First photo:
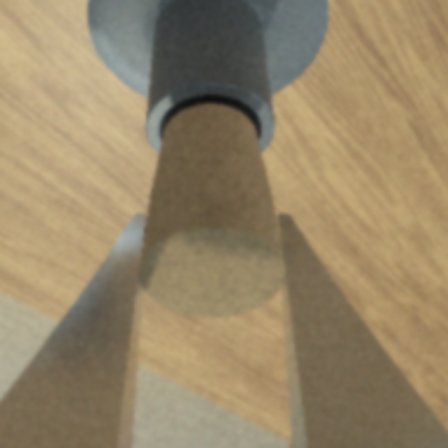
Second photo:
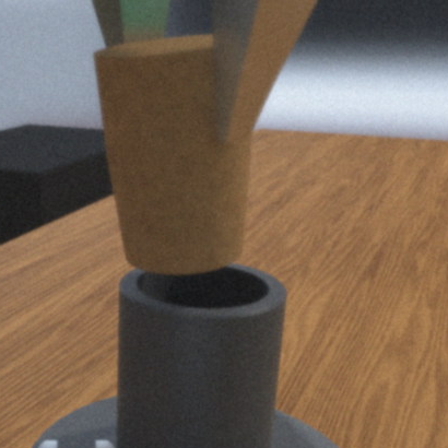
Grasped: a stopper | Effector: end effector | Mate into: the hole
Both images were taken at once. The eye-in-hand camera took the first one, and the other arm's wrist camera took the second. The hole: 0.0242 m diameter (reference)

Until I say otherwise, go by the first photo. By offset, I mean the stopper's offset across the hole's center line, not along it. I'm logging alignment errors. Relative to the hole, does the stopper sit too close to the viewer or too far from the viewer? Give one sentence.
It sits too close to the viewer.
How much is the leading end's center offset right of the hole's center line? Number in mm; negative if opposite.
-0.1
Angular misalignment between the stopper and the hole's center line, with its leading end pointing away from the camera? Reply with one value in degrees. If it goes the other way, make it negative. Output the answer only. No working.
+7
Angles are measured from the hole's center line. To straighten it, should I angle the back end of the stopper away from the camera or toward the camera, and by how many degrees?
Away from the camera, 7 degrees
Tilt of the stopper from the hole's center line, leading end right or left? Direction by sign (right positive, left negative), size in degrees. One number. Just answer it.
0
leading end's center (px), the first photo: (210, 140)
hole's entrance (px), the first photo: (210, 131)
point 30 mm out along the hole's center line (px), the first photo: (212, 243)
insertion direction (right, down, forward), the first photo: [-0.02, -0.69, 0.72]
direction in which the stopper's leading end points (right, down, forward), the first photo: [-0.01, -0.60, 0.80]
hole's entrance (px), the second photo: (201, 284)
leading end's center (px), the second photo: (183, 251)
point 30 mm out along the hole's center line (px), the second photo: (211, 118)
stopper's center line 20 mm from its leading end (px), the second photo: (177, 140)
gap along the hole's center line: 7.0 mm
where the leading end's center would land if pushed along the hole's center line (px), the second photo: (181, 288)
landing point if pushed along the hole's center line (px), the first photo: (209, 118)
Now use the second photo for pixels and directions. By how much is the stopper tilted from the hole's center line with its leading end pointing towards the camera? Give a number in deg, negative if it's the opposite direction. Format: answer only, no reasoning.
-4
